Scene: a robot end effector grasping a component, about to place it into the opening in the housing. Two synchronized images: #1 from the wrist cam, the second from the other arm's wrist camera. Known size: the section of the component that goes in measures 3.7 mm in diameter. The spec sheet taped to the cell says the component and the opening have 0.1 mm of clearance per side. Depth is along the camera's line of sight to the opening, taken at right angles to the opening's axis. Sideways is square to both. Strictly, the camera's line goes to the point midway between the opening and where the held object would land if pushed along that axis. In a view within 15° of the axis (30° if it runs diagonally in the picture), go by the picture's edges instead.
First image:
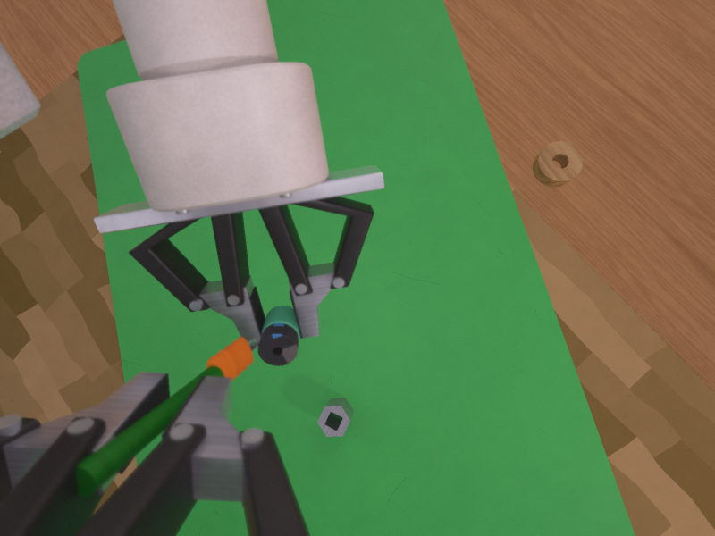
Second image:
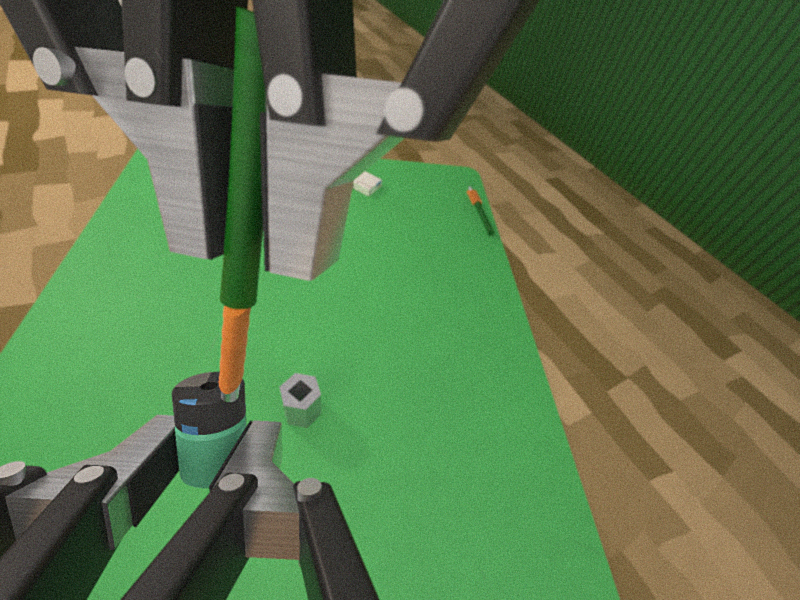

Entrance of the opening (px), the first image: [277, 351]
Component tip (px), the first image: [254, 343]
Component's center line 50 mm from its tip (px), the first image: [162, 416]
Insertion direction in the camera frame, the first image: [-0.09, -0.41, 0.91]
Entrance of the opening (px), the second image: [209, 385]
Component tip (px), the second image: [229, 396]
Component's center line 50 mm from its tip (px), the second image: [249, 181]
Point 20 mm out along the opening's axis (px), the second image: [203, 305]
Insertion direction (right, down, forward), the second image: [-0.07, 0.96, 0.28]
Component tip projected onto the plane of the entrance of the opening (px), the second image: [230, 401]
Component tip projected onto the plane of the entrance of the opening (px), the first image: [255, 341]
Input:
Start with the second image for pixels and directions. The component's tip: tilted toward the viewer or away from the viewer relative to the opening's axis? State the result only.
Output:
Away
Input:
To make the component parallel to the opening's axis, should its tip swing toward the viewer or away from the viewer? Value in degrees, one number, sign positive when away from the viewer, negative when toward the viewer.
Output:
-21
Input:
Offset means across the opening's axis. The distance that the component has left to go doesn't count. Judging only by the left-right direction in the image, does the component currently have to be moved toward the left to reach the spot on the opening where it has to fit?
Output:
Yes
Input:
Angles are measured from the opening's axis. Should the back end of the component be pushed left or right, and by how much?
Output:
Left, 5°
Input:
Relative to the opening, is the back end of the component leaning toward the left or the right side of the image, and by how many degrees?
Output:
Toward the right side, 5 degrees
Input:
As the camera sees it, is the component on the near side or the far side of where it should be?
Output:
the near side
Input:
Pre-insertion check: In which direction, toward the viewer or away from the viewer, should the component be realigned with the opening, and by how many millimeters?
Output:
Away from the viewer, 9 mm
